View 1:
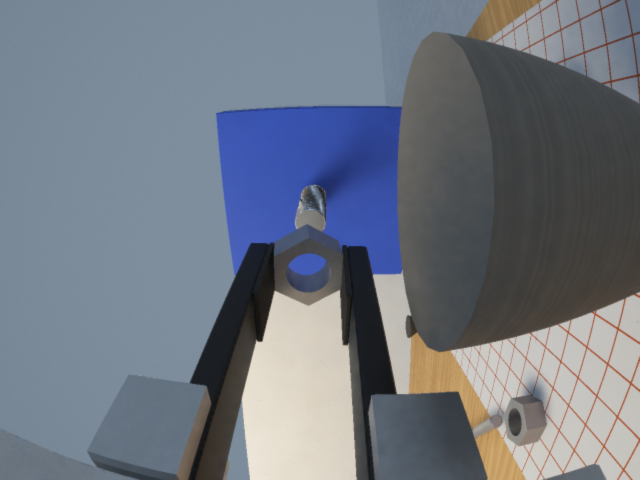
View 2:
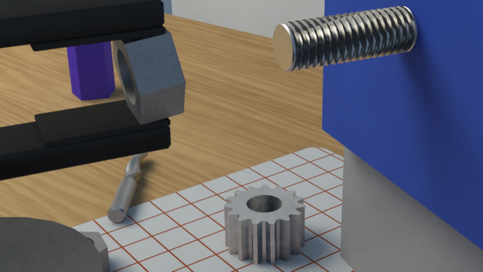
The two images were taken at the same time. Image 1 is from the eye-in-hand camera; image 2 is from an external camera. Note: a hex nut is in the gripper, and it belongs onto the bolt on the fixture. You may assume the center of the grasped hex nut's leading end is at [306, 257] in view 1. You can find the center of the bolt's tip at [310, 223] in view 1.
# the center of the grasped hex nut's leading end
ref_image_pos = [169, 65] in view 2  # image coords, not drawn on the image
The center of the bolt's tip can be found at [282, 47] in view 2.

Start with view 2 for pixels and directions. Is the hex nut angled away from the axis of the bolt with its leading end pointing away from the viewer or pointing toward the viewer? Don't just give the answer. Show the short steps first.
Leading end at [169, 65]
10 mm back along its center line: [137, 73]
If it were straight, that would be at [137, 70]
The difference has a component of 0.3 px away from the viewer
At about 0.79 px/mm, that's 0.3 / 0.79 = 0.4 mm
Its rear end leans asin(0.4 / 10) = 2° that way, so its leading end points toward the viewer
Answer: toward
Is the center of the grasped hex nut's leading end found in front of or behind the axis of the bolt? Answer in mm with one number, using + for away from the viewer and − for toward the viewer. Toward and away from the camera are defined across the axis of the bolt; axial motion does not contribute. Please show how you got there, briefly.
View 2: leading end at [169, 65], bolt at [282, 47]
View 1: leading end at [306, 257], bolt at [310, 223]
Let g be the gap along the axis, d the offset away from view 2's camera, and s the offset downward in view 2
s ≈ 0.2 mm
In view 2 it looks 33.9 mm out along the axis: 0.91 g + 0.41 d = 33.9
In view 1 it looks 13.9 mm out along the axis: 0.37 g + 0.82 d - 0.44 s = 13.9
Solving: g = 37.1 mm, d = 0.3 mm
Answer: 0.3
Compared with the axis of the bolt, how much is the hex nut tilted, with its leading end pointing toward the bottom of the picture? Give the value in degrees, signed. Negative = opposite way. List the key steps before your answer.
Leading end at [169, 65]
10 mm back along its center line: [137, 73]
If it were straight, that would be at [137, 70]
The difference has a component of 3.6 px toward the bottom of the picture
At about 3.42 px/mm, that's 3.6 / 3.42 = 1.1 mm
Its rear end leans asin(1.1 / 10) = 6° that way, so its leading end points toward the top of the picture
Answer: -6
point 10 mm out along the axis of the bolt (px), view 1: [309, 231]
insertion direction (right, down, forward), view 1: [0.02, -0.40, 0.92]
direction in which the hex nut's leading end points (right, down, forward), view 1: [-0.10, -0.40, 0.91]
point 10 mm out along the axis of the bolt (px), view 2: [253, 52]
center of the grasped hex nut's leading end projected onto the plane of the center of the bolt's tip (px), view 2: [282, 48]
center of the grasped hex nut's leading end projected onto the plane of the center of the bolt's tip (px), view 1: [310, 223]
